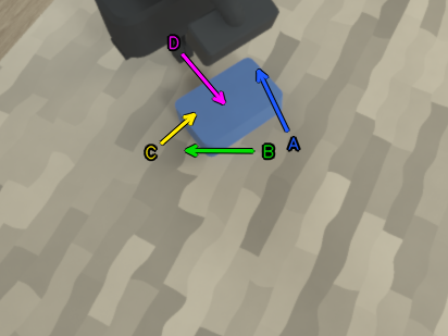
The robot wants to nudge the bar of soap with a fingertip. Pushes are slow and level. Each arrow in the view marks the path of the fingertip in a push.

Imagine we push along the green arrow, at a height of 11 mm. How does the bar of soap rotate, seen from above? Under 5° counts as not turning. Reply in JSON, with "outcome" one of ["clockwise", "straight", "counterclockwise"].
{"outcome": "clockwise"}
